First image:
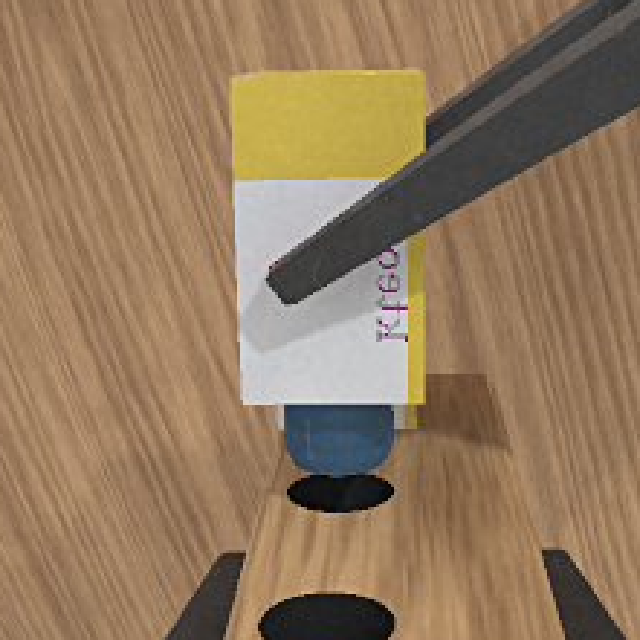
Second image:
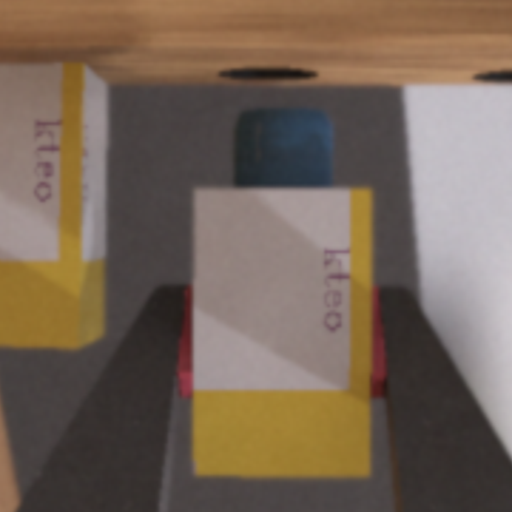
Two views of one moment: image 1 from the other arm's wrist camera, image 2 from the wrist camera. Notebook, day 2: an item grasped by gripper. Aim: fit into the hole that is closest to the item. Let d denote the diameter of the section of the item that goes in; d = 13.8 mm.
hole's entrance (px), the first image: (340, 490)
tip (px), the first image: (339, 458)
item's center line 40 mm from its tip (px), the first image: (332, 143)
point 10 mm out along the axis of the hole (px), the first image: (338, 419)
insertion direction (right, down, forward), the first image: [0.01, 0.94, 0.35]
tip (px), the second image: (283, 112)
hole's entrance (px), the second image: (268, 74)
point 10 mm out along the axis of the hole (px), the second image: (267, 145)
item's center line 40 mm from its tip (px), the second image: (281, 400)
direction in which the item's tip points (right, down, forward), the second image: [0.01, -1.00, 0.08]
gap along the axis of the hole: 5.4 mm
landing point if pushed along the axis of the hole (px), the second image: (283, 74)
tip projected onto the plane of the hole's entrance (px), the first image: (340, 497)
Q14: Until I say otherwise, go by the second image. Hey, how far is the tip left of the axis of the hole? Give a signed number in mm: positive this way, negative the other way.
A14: -2.2
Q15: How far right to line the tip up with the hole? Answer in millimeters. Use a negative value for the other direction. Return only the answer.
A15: -2.2
